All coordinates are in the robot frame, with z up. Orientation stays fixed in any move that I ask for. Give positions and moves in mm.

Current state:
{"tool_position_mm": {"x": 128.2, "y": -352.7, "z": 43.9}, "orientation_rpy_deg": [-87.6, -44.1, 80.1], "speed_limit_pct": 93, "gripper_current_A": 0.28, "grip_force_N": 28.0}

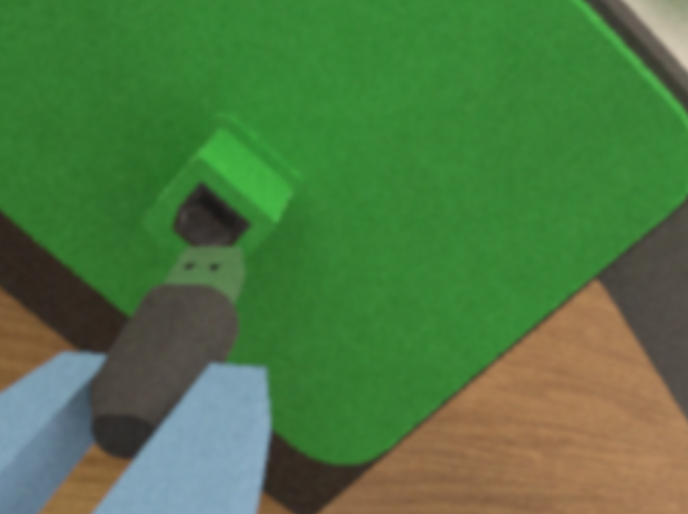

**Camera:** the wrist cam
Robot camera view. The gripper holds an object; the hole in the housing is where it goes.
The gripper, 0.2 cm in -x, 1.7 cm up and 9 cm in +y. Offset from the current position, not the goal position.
{"x": -2.0, "y": 90.0, "z": 17.0}
